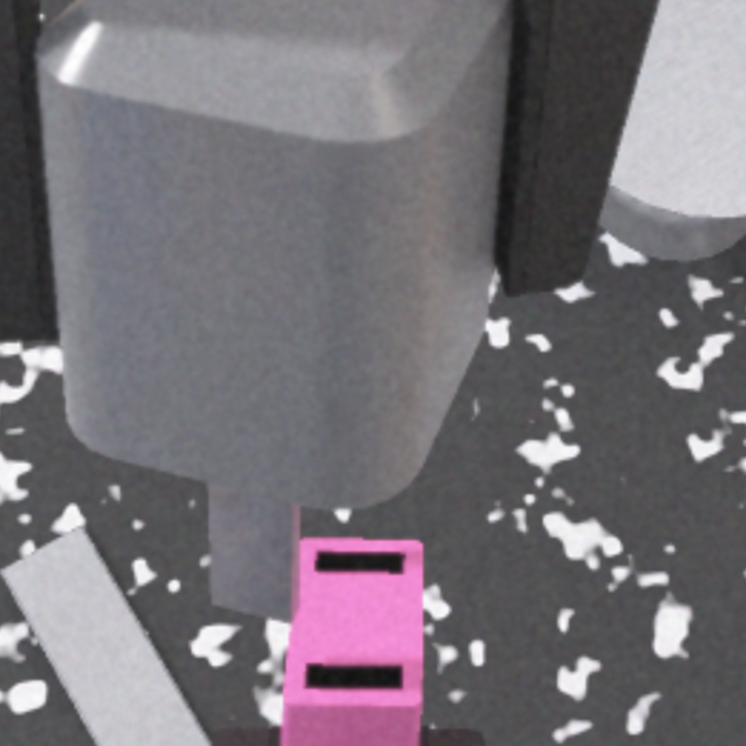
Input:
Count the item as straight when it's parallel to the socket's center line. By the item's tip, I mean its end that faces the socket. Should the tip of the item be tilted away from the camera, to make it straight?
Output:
No

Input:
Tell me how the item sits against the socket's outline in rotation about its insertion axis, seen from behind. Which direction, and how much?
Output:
Clockwise, 17 degrees

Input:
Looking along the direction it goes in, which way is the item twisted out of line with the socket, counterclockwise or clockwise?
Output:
It's twisted 17° clockwise out of line.

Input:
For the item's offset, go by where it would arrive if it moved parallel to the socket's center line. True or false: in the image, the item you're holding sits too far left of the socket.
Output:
True

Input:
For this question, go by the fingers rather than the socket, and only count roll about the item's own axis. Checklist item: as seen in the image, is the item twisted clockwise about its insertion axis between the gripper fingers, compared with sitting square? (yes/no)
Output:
Yes

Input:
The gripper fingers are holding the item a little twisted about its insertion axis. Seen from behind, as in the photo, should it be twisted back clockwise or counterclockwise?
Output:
Counterclockwise

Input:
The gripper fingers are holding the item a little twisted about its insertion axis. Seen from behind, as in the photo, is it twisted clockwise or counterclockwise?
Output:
Clockwise
